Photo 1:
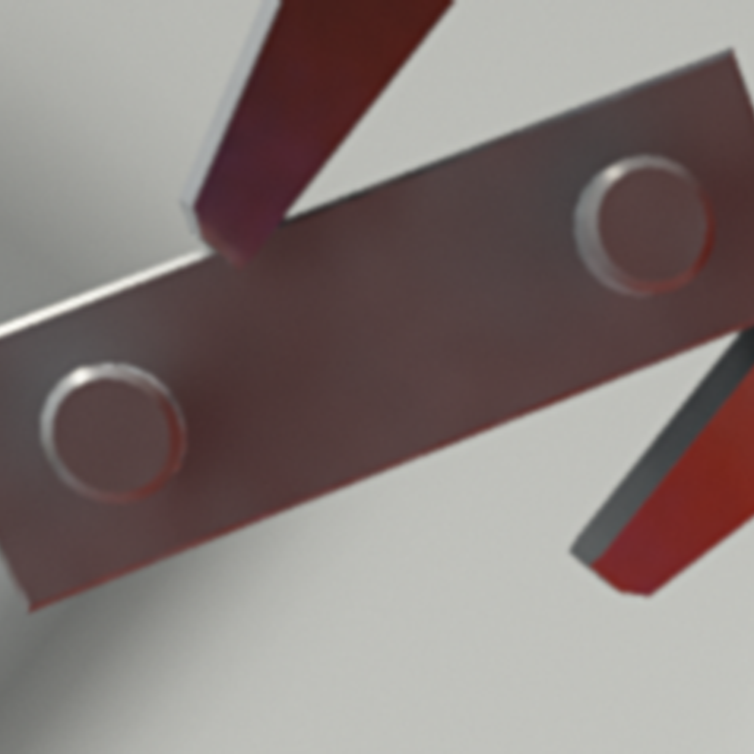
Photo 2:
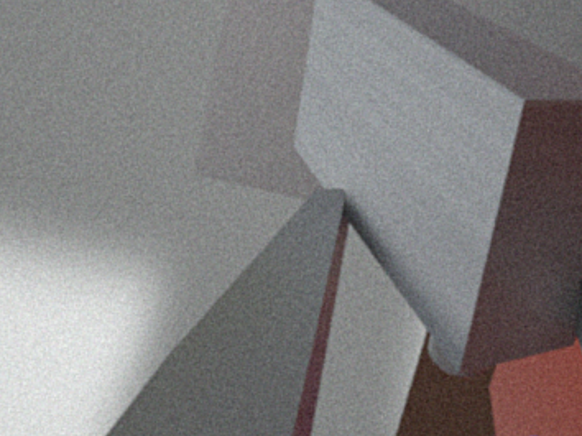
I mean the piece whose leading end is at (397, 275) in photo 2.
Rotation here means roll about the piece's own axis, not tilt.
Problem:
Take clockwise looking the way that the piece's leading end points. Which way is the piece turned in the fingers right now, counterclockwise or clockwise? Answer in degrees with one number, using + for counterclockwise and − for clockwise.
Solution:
+28
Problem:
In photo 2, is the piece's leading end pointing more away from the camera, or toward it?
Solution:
Away
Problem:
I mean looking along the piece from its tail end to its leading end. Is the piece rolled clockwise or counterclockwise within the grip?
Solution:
Counterclockwise
